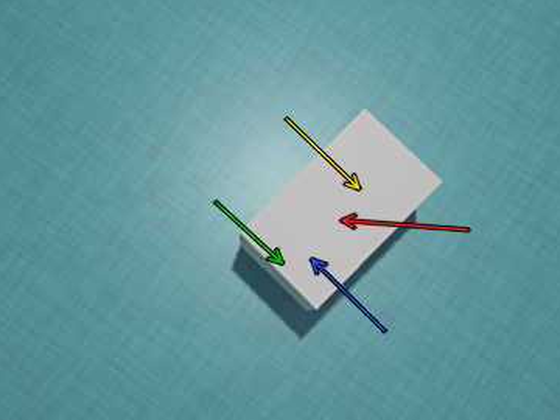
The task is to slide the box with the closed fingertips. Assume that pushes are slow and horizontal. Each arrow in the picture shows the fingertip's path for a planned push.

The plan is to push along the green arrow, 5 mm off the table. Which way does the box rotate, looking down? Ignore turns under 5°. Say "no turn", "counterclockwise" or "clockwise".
counterclockwise
